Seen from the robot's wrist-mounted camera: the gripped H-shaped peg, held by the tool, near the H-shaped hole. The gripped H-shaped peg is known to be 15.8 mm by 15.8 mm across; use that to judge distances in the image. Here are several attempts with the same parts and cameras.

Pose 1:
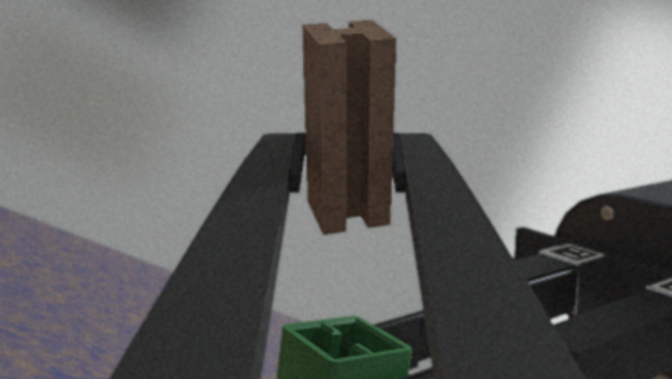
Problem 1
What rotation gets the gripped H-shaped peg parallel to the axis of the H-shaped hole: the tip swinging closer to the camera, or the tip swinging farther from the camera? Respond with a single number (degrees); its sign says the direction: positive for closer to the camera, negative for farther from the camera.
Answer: 20.7

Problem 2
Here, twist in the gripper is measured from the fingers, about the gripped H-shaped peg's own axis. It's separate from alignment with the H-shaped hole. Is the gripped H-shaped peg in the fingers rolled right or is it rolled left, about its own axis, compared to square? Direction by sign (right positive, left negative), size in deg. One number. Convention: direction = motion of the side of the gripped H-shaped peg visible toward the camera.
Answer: 15.9

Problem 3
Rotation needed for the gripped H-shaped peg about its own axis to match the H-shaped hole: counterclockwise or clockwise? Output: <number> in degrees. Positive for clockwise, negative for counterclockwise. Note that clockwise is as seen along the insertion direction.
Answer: -17.9

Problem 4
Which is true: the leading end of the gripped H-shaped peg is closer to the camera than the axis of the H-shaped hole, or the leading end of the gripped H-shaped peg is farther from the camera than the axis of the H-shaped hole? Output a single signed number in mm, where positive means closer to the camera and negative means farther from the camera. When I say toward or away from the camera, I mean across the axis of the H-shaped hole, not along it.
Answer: -3.7

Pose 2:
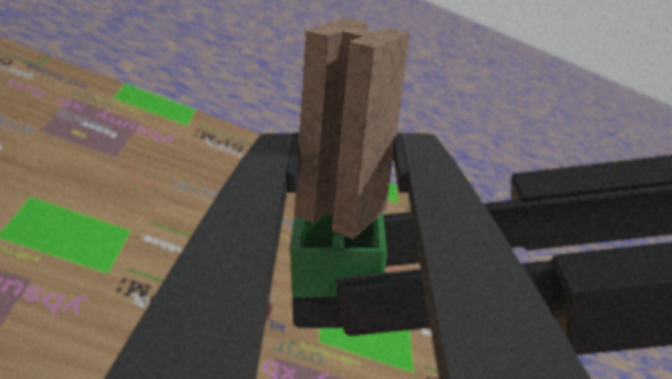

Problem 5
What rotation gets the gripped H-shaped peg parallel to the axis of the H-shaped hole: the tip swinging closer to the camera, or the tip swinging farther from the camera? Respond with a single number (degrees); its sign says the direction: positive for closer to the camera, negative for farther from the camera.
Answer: 0.1

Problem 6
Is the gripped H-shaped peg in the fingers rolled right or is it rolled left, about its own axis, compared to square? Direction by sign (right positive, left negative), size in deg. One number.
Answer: -30.6

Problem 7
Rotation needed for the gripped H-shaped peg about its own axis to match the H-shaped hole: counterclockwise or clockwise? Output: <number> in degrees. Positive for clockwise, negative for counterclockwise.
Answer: -30.6

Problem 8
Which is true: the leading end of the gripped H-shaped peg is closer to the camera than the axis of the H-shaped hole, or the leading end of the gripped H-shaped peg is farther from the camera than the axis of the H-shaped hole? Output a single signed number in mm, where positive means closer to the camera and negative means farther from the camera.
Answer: 6.0

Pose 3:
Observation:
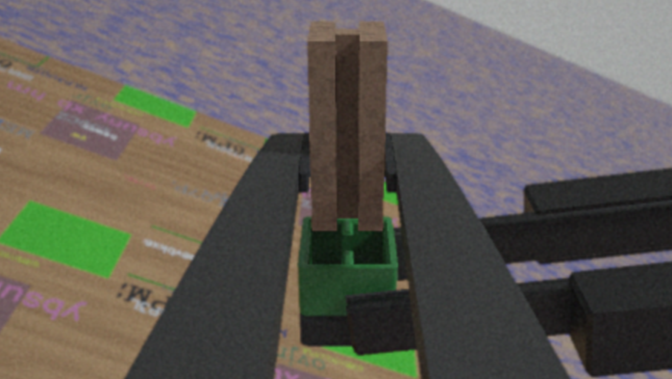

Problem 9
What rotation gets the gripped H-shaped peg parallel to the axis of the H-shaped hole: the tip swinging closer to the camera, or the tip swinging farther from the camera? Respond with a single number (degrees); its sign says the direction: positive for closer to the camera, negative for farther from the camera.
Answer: 0.0

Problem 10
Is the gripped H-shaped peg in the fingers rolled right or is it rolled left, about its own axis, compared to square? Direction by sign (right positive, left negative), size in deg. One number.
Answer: 0.0

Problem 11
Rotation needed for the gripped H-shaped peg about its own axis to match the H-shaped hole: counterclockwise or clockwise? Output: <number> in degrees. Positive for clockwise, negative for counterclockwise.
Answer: 0.0

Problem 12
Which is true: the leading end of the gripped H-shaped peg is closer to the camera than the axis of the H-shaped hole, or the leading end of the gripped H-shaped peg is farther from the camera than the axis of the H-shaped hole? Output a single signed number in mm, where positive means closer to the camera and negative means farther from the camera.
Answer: 0.0

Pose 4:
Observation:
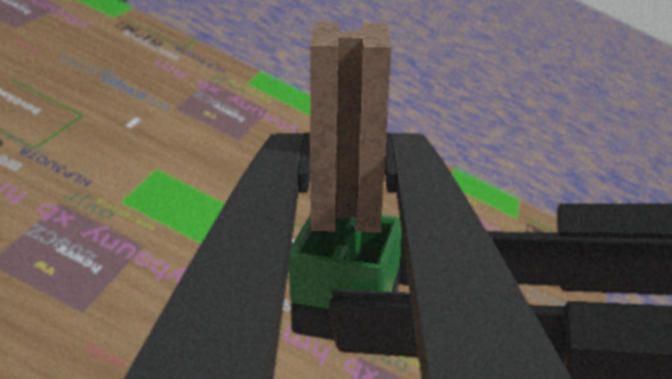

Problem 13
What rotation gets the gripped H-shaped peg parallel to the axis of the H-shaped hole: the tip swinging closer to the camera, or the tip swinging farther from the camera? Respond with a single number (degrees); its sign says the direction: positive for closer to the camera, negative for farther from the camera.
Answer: 2.7

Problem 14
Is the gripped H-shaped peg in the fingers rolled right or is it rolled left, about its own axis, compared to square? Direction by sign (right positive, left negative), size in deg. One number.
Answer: 0.0

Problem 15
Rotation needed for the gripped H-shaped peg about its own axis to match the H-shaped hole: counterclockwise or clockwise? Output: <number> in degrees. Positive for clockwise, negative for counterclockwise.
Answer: 14.3

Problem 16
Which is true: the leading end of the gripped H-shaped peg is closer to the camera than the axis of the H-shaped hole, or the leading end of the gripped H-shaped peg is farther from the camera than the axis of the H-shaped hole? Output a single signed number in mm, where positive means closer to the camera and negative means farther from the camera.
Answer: -1.7

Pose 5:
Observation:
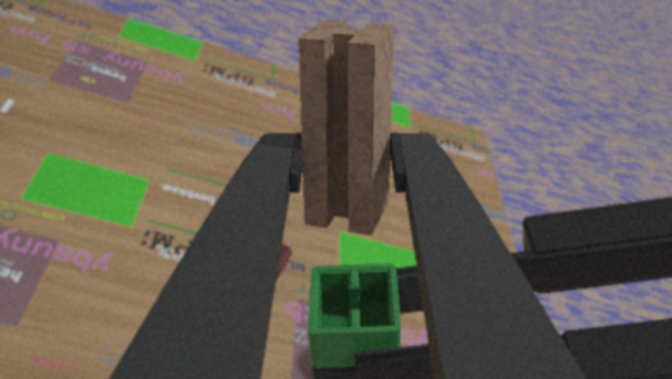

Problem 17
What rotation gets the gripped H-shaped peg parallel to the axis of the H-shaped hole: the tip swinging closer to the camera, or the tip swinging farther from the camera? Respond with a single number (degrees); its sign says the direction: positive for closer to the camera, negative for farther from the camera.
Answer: -9.8

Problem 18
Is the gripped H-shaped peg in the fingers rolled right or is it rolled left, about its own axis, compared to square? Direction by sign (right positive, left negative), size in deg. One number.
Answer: -17.3

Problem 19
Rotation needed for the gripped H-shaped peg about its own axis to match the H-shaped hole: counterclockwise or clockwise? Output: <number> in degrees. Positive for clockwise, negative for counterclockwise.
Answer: -17.3

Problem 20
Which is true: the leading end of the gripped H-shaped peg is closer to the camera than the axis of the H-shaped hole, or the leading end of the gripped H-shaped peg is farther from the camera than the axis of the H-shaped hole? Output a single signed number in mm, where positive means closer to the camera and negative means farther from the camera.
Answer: -2.3

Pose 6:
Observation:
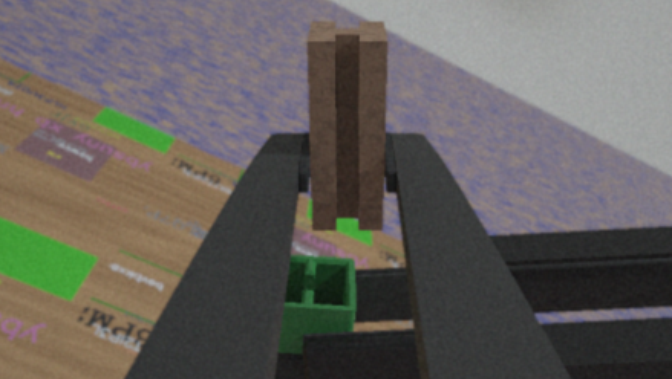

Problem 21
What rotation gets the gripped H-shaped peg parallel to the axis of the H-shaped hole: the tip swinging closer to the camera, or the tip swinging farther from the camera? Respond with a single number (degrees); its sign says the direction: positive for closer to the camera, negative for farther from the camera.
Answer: 3.2

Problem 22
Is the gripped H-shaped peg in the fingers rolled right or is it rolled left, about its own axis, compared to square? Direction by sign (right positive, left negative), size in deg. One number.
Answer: 0.0

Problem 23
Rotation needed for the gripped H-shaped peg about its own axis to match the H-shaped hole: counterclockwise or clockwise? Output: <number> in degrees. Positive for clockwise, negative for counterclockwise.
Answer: 0.0

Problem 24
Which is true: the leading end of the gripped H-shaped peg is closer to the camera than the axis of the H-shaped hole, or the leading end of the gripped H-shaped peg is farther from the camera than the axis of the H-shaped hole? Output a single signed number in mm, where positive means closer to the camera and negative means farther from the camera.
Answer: -0.3

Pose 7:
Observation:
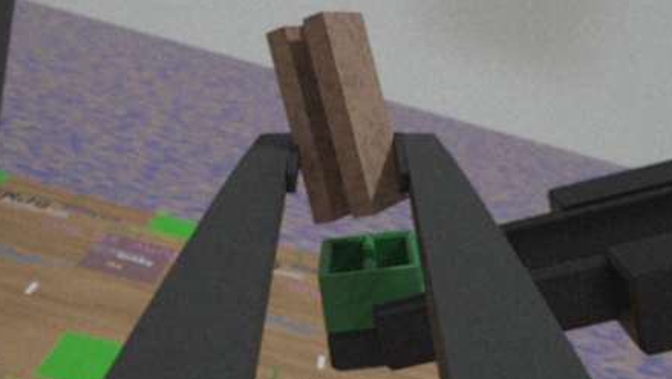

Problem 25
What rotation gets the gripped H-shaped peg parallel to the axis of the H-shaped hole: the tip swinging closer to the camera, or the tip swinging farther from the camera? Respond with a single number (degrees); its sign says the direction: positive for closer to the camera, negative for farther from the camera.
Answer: -11.9

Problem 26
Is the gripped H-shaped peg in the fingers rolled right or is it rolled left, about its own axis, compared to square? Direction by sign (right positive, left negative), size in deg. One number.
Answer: -33.3

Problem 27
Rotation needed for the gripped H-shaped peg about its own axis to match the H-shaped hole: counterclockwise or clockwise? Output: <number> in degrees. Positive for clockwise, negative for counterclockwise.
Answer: -30.3

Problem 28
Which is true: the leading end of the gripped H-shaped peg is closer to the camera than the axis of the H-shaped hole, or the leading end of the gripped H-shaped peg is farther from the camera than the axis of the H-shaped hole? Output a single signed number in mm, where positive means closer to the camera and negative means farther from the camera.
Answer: 2.0

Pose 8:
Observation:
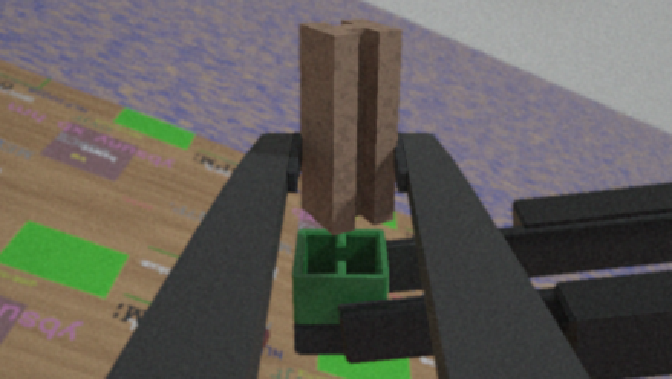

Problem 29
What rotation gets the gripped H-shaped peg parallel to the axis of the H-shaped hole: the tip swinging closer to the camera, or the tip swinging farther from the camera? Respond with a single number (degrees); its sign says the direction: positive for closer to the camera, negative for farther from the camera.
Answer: -2.6

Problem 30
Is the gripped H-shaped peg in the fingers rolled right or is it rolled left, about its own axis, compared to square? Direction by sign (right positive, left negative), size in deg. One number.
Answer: 29.4

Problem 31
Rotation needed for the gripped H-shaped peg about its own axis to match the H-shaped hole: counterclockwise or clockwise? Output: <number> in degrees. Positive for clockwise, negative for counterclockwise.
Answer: 29.4

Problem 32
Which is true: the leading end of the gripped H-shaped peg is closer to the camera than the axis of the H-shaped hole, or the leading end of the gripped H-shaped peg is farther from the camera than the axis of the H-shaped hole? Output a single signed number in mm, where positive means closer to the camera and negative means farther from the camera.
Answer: 5.0
